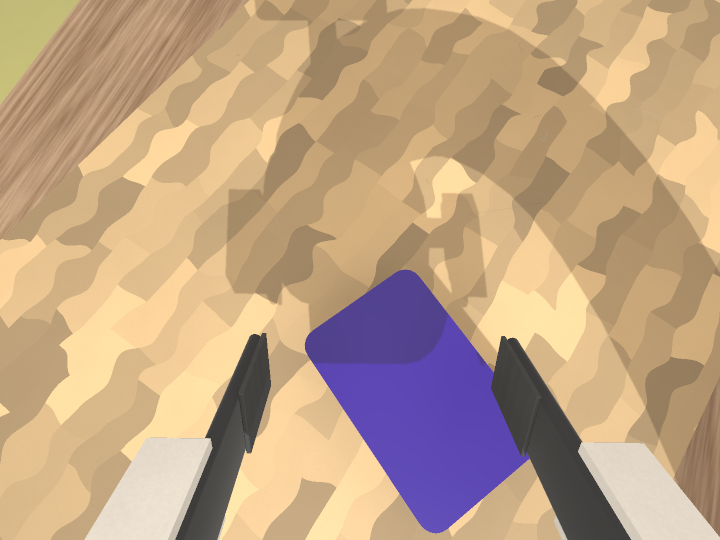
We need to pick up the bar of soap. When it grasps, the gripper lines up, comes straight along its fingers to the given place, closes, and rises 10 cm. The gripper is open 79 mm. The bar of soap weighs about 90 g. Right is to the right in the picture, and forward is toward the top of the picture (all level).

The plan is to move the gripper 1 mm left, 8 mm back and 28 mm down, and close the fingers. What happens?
A finger hits the bar of soap on the way in.
